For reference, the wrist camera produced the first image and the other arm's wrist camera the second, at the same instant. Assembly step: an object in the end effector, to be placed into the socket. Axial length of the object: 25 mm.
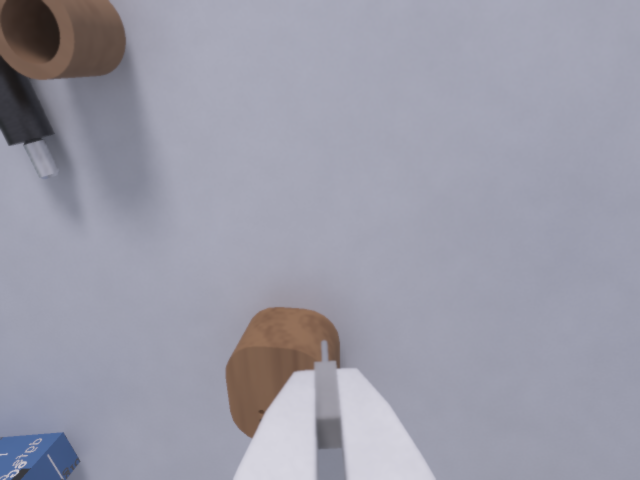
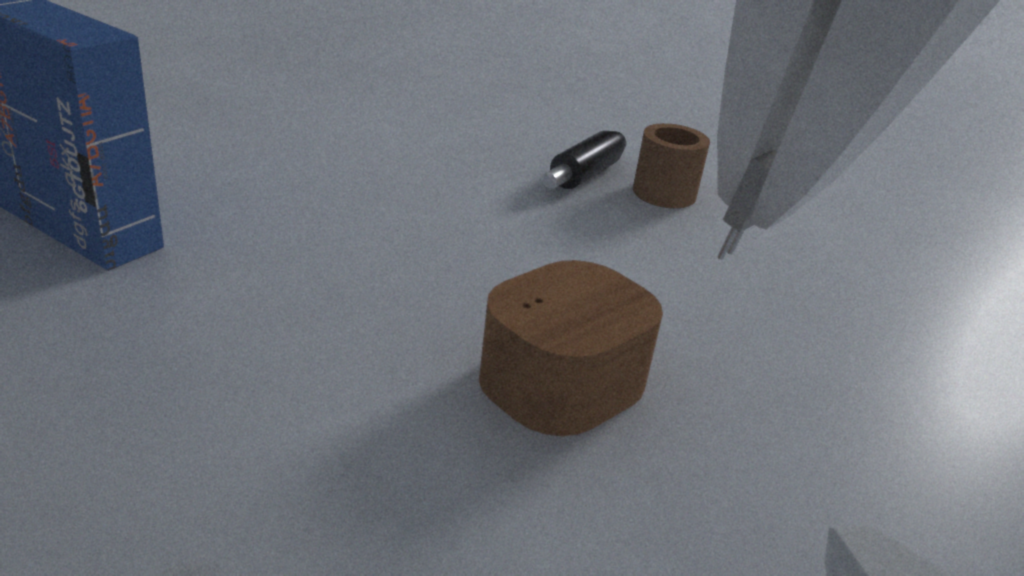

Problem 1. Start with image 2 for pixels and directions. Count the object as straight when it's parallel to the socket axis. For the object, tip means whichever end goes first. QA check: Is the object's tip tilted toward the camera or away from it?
The tip is tilted 7.2° away from the camera.

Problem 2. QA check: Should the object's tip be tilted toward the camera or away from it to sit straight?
The tip should be tilted 7.2° toward the camera.

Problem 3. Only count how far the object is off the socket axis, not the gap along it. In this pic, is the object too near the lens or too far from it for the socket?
Too far

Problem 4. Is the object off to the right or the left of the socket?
It's off to the right.

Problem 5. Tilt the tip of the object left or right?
Right
